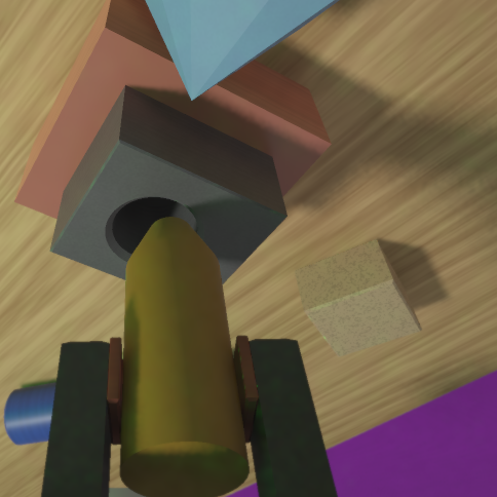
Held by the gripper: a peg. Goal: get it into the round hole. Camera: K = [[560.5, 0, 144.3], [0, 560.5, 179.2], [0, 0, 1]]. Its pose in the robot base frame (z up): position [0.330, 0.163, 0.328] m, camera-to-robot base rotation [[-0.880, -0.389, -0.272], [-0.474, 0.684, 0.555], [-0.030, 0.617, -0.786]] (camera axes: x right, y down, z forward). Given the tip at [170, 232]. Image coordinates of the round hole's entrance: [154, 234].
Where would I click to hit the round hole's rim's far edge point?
[154, 264]
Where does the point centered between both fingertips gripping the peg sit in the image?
[178, 358]
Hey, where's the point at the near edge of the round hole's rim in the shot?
[154, 201]
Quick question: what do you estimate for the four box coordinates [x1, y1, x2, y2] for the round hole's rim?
[111, 201, 197, 263]
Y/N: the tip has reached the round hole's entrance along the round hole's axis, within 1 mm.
No
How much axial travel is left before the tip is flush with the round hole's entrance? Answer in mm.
4.0 mm
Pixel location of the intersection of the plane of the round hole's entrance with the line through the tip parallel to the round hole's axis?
[170, 222]
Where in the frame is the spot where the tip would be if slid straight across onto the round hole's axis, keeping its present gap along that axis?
[154, 244]
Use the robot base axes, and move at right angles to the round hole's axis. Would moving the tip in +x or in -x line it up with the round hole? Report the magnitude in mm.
+x, 1.6 mm
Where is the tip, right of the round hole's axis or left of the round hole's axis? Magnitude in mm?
Right, 4.4 mm
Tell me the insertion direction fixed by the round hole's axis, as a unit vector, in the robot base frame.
[0.00, 0.00, -1.00]
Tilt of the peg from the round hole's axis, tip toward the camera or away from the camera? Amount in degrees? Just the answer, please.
0°
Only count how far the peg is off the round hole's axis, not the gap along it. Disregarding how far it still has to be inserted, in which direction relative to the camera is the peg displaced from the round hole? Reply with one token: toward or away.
toward
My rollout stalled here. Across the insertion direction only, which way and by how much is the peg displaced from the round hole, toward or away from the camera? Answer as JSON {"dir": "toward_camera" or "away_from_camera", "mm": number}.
{"dir": "toward_camera", "mm": 4.6}
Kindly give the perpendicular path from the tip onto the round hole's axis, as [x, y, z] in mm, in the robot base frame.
[1.6, 6.1, 0.0]
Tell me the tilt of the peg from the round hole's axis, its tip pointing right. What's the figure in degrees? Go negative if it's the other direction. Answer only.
-2
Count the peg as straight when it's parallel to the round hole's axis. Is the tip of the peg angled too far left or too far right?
Too far left
